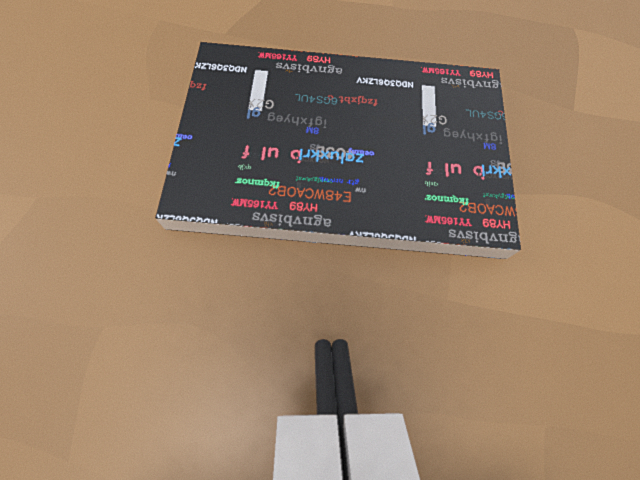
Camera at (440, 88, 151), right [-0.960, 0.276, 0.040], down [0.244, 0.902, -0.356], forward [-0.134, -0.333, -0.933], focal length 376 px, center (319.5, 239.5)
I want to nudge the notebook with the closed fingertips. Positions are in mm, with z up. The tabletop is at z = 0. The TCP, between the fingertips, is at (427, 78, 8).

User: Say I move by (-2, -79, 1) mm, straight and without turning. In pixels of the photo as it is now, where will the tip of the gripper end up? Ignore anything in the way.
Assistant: (284, 164)

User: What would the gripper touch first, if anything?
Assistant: The notebook
